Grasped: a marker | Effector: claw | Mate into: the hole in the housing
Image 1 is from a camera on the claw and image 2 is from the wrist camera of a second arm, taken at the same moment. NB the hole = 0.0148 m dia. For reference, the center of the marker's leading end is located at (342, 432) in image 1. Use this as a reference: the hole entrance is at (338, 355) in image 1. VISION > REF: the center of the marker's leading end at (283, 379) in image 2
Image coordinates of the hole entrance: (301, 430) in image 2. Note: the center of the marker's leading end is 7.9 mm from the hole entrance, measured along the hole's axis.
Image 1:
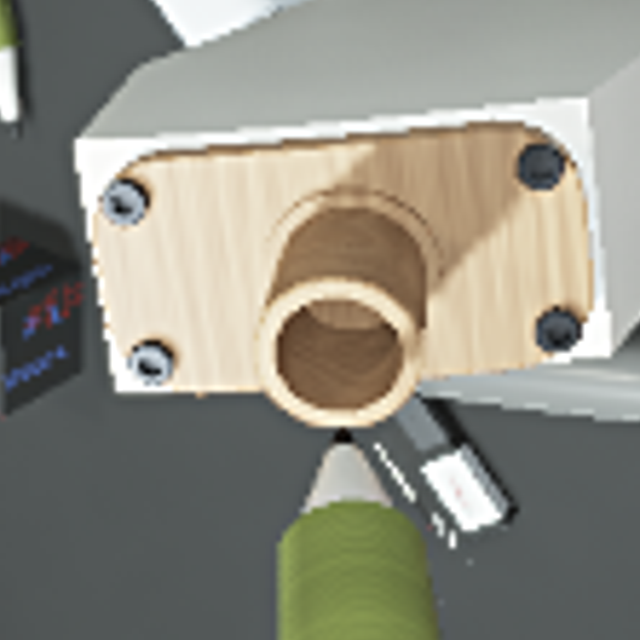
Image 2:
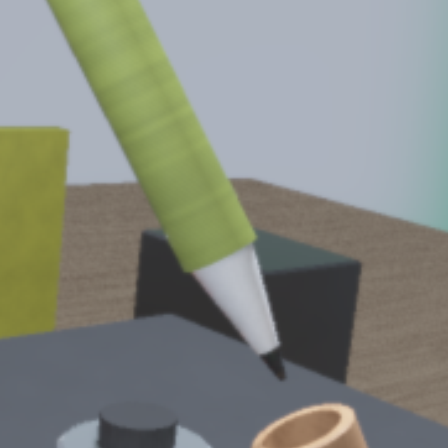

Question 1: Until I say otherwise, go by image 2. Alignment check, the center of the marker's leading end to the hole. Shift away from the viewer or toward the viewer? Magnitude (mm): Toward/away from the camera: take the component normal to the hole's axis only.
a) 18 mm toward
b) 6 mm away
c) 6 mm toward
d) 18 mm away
c
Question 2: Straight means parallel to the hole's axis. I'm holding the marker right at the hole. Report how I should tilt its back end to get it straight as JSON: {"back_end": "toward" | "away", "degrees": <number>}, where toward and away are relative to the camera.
{"back_end": "toward", "degrees": 4}
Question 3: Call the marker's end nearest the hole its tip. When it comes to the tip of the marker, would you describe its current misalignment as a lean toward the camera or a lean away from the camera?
Toward
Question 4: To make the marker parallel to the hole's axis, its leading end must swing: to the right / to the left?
Left
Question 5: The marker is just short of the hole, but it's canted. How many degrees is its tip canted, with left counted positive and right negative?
-5°
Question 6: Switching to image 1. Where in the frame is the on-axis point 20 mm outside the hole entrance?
(325, 433)
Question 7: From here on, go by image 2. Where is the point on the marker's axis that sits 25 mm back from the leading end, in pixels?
(221, 256)
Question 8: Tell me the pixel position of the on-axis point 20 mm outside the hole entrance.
(262, 328)
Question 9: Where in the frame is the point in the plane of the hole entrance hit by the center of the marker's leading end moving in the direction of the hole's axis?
(298, 418)
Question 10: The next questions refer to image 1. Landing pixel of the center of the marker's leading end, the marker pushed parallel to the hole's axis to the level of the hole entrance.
(346, 401)
